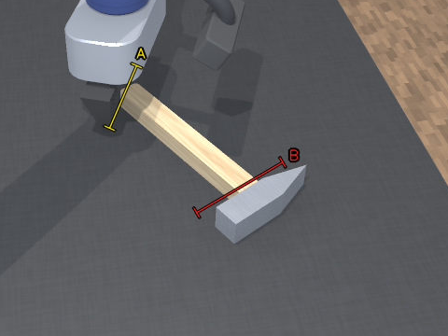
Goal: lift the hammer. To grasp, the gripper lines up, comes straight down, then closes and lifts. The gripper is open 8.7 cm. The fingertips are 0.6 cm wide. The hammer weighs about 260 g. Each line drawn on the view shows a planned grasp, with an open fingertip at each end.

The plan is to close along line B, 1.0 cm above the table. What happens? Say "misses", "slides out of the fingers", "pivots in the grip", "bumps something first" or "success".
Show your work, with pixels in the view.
Open fingertips: [196, 212] and [282, 162]
Way in: clear.
The fingers overlap it by 0.6 cm from their tips.
Width at the pads: 1.8 cm
Once gripped, the pads press on it head-on.
Weight: about 260 g
Center of mass: [249, 196], 1.2 cm horizontally from the middle of where it's gripped
The pads can hold that.
Answer: success
